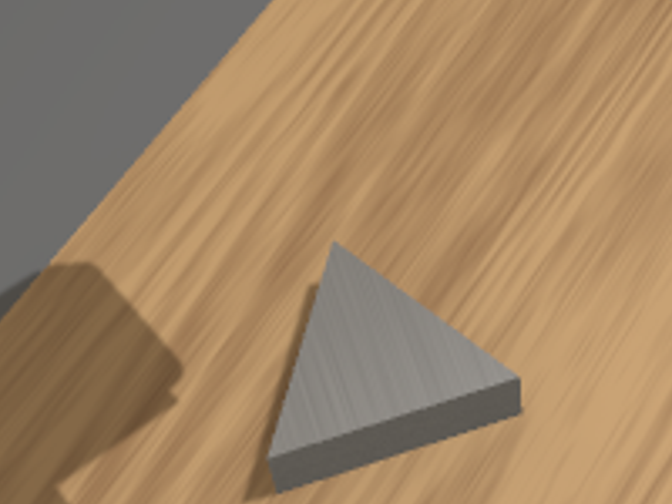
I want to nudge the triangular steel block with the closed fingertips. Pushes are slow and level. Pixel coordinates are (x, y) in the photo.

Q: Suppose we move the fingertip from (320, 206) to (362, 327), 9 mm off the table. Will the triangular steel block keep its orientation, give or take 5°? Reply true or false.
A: true

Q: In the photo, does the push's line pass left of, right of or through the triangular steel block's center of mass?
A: Through it

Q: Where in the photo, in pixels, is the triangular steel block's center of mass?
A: (377, 374)

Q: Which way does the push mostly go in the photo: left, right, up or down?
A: down
